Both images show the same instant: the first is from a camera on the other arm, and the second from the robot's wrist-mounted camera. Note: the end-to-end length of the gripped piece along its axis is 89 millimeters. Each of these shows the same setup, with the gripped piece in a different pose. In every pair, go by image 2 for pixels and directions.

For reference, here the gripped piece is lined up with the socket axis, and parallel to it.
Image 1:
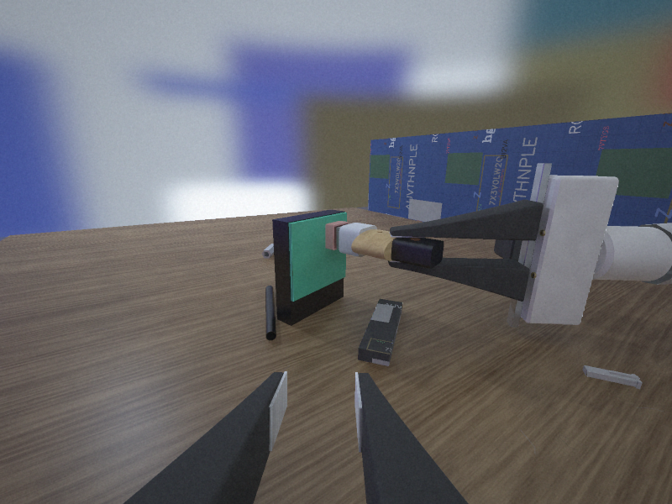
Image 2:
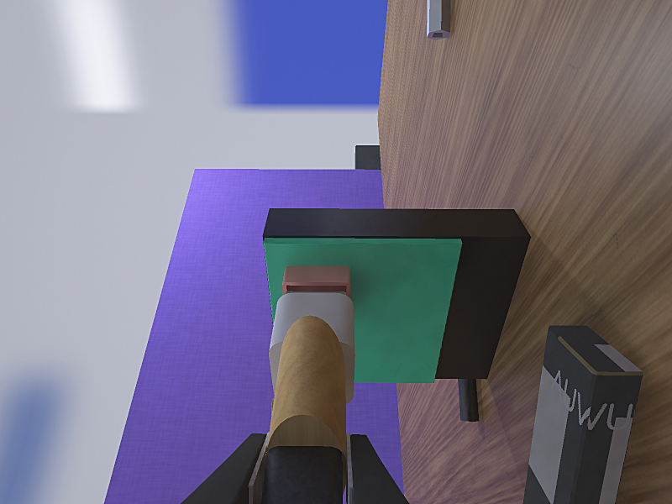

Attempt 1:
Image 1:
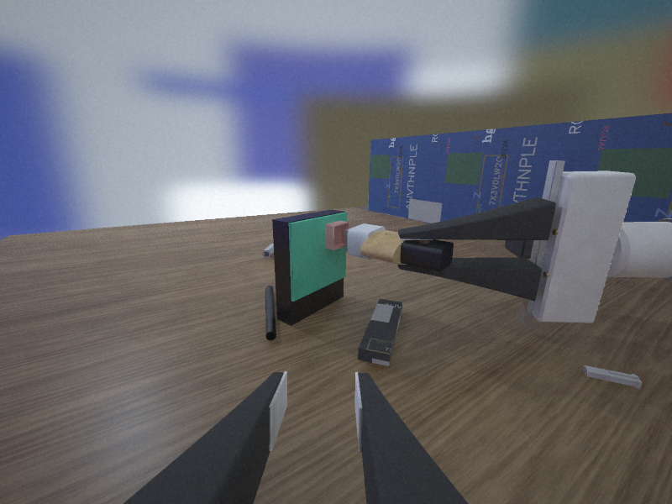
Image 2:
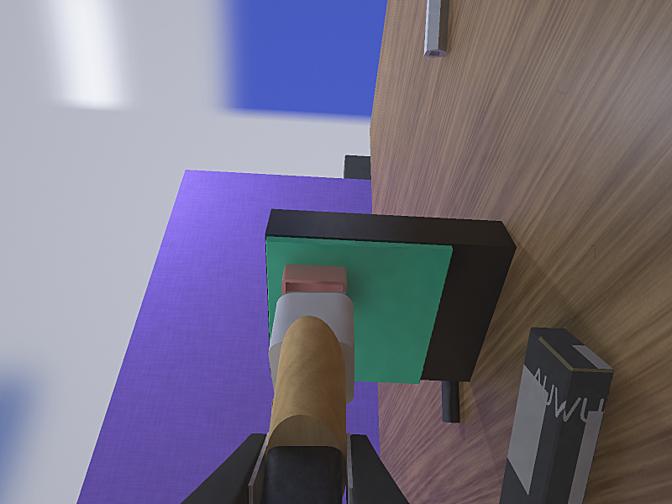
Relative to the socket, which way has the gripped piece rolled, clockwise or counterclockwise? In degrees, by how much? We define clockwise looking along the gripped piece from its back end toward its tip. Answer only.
counterclockwise, 4°
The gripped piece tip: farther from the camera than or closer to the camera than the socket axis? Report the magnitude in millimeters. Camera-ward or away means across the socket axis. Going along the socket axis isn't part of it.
closer, 4.7 mm
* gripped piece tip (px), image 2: [316, 311]
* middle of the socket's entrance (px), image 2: [313, 305]

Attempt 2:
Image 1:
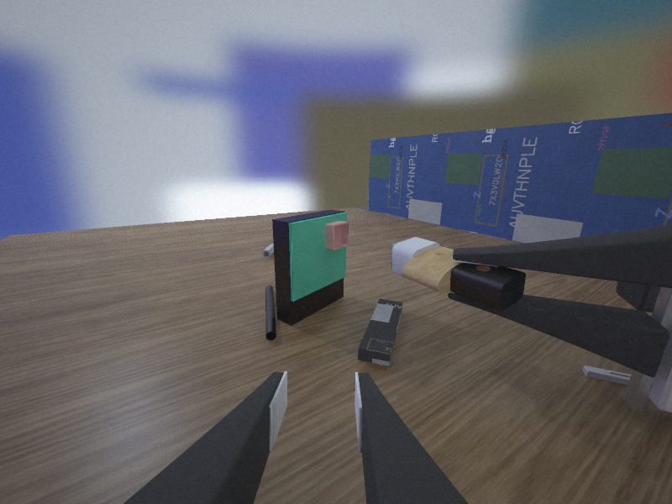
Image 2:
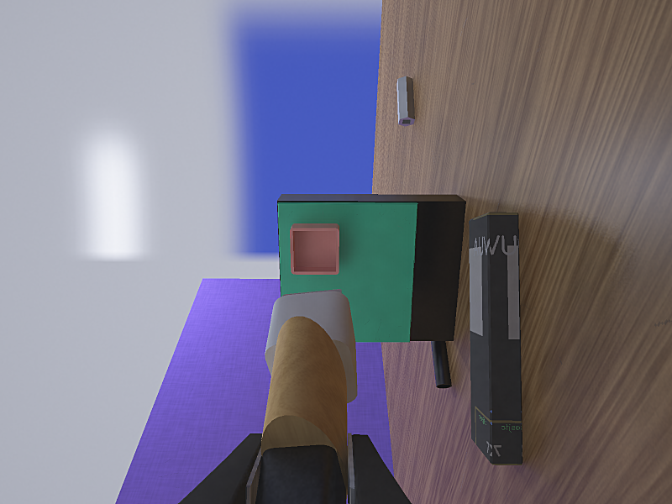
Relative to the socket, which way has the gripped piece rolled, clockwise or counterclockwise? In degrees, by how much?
counterclockwise, 8°
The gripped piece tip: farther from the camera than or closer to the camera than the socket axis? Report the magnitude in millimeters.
farther, 1.9 mm
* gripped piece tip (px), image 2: [316, 311]
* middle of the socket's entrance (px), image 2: [314, 251]

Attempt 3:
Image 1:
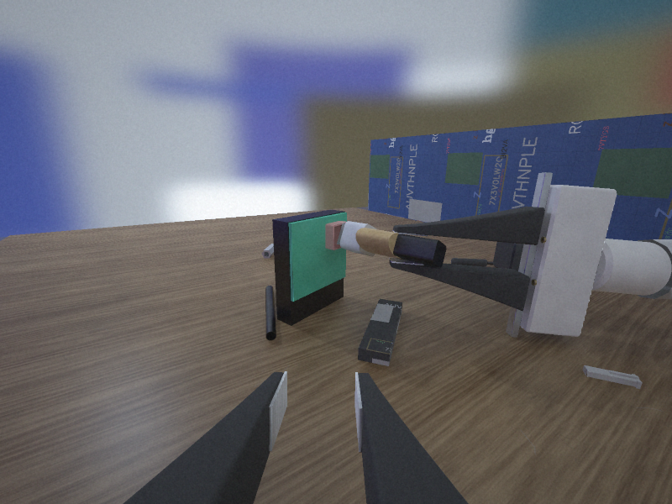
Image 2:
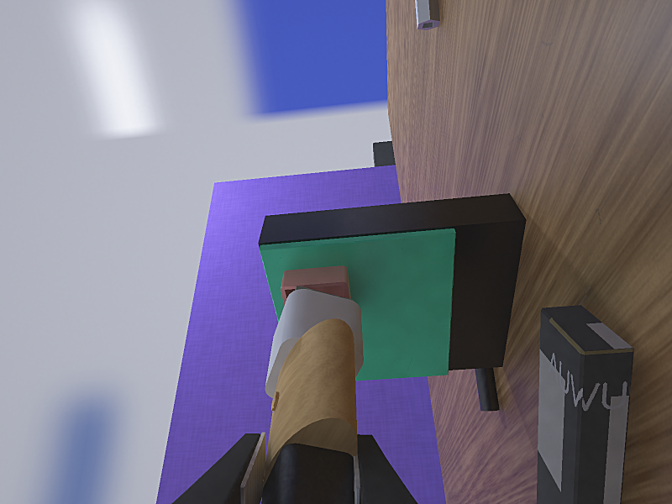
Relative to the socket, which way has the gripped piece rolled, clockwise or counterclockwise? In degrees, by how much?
clockwise, 25°
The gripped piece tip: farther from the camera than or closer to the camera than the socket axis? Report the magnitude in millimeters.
closer, 1.9 mm
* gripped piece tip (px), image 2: [316, 311]
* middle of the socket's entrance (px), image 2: [318, 309]

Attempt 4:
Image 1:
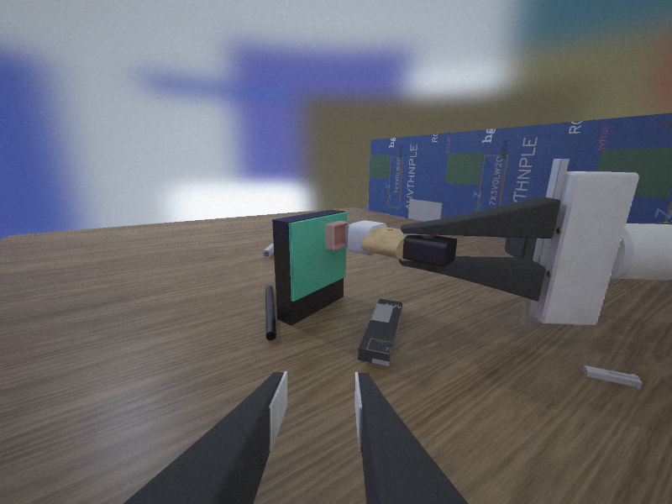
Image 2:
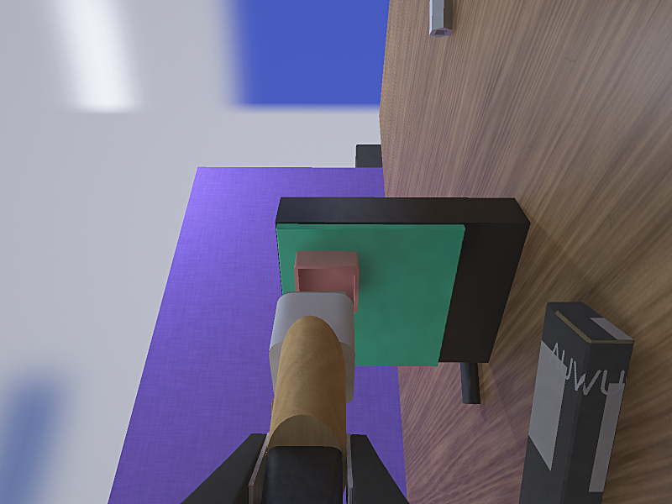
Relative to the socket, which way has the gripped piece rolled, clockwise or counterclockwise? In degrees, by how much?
0°
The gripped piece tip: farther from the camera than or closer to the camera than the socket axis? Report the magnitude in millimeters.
closer, 0.1 mm
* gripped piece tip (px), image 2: [316, 311]
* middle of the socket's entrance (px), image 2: [326, 290]

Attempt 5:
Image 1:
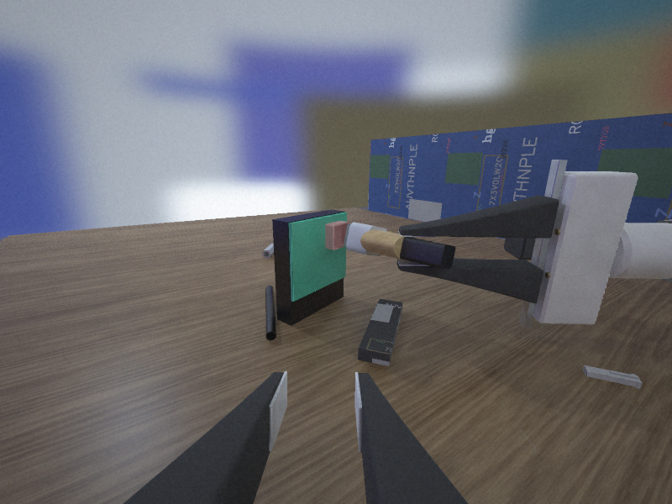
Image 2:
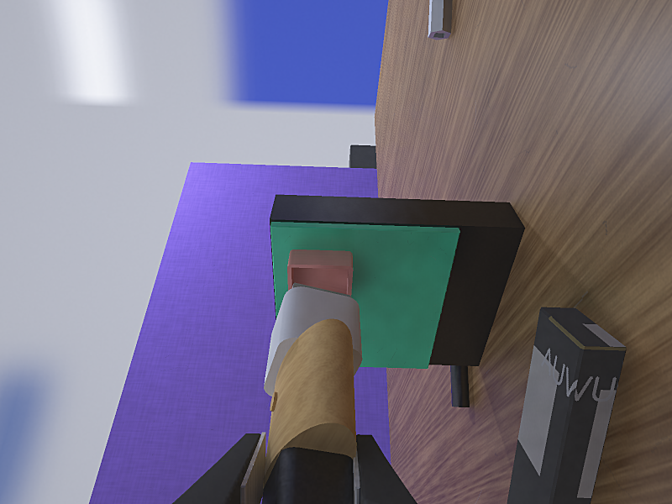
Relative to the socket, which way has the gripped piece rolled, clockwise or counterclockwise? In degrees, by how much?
clockwise, 15°
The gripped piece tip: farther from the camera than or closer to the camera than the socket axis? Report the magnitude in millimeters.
closer, 1.3 mm
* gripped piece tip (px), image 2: [314, 308]
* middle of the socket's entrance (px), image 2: [319, 290]
